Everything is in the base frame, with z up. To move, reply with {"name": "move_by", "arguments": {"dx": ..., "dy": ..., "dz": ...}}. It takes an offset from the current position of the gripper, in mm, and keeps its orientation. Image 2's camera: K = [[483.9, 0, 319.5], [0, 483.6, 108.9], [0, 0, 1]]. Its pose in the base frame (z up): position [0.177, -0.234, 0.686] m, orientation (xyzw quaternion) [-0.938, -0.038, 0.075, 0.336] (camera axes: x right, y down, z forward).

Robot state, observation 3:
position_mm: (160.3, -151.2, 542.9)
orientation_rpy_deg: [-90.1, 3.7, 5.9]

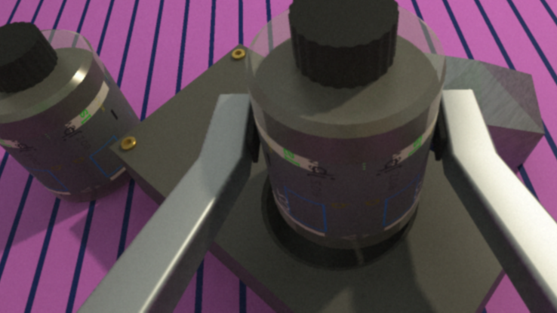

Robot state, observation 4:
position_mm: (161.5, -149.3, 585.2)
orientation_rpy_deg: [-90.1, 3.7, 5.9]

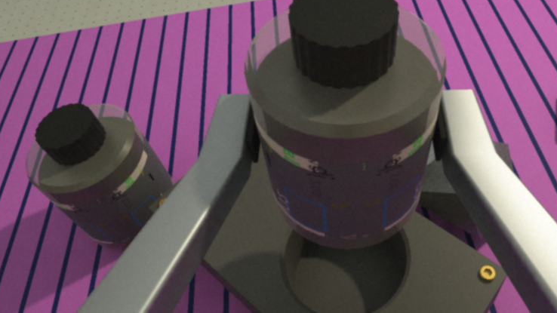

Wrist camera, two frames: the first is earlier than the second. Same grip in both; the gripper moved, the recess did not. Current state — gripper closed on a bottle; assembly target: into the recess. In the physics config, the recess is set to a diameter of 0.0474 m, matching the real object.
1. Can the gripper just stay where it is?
{"name": "move_by", "arguments": {"dx": 0.0, "dy": 0.0, "dz": 0.0}}
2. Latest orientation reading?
[-90.1, 3.7, 5.9]
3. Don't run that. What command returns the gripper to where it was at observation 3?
{"name": "move_by", "arguments": {"dx": -1.2, "dy": -1.9, "dz": -42.3}}
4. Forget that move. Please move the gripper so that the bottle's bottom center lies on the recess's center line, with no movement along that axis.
{"name": "move_by", "arguments": {"dx": -3.7, "dy": -4.7, "dz": 0.0}}
